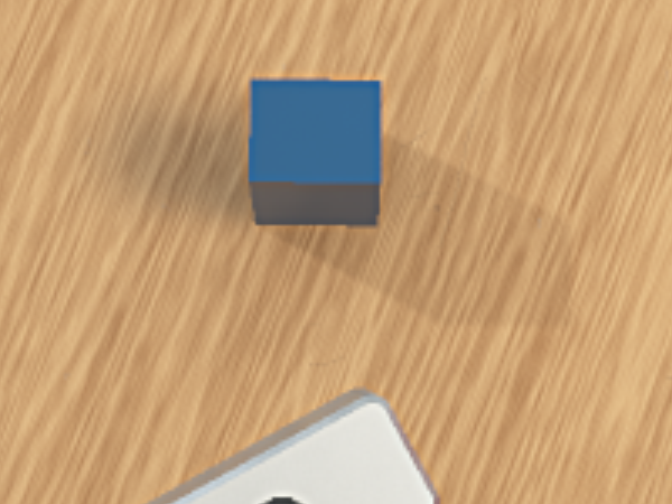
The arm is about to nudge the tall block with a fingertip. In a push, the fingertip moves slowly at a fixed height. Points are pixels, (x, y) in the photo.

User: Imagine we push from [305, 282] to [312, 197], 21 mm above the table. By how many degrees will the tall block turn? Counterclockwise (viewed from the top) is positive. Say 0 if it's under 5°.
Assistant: 0
